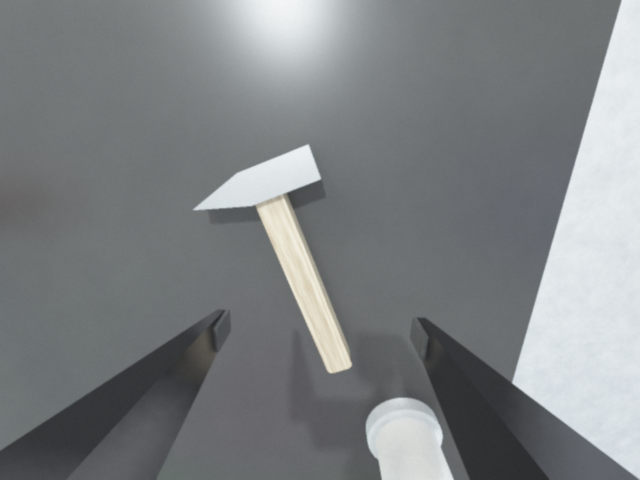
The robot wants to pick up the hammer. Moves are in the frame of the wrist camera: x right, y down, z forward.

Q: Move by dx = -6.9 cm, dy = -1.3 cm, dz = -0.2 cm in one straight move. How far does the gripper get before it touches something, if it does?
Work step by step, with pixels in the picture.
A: Path of the gripper's tip: (320, 323) to (191, 300)
Height above the table: 14.8 cm to 14.8 cm
Nothing is in the way.
Answer: All the way

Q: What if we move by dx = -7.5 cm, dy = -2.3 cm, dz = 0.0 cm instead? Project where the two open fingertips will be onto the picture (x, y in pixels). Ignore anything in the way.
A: (94, 277) and (273, 283)

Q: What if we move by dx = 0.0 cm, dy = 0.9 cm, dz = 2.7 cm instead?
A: (244, 322) and (397, 328)
